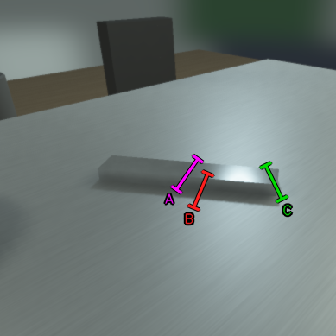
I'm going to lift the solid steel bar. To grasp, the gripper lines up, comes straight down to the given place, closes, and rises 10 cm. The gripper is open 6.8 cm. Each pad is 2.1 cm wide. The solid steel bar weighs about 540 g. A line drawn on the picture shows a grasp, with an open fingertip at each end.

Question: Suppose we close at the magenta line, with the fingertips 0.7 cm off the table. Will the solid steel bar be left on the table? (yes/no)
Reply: no
